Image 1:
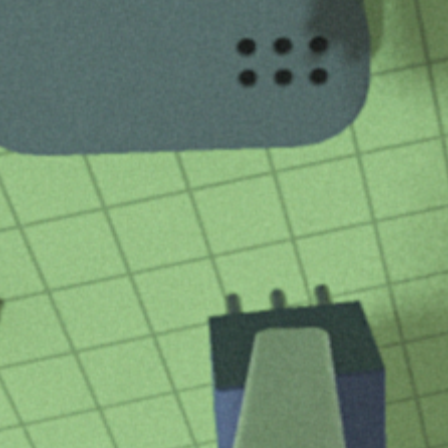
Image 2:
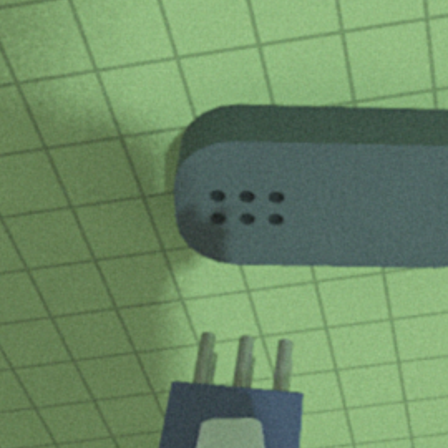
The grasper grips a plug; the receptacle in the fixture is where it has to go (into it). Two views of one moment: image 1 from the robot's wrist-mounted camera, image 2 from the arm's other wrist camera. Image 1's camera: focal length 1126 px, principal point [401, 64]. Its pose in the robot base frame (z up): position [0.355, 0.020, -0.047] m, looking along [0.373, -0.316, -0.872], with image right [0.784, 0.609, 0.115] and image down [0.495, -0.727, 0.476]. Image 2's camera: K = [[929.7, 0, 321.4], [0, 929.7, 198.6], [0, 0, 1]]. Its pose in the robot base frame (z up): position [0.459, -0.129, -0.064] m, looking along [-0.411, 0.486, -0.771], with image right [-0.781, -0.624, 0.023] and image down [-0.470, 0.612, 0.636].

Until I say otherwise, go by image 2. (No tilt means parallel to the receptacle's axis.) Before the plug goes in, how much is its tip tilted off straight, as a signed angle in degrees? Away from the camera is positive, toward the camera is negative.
-13°
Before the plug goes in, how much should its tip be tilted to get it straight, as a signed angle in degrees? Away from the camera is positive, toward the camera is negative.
+13°
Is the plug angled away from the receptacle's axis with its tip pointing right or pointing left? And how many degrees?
5° right
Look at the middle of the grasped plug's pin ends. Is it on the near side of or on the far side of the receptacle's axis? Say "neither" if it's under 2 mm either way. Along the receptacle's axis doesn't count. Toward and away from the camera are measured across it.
near side
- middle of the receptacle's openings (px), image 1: [283, 62]
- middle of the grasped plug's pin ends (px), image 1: [278, 316]
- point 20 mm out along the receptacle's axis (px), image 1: [287, 136]
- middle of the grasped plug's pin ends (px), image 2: [247, 348]
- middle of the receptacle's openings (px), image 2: [246, 209]
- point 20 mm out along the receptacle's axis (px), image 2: [242, 290]
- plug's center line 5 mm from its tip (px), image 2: [242, 382]
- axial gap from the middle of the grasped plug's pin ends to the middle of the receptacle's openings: 42 mm
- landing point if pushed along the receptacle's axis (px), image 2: [257, 159]
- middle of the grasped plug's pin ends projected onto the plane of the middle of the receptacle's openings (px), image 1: [272, 127]
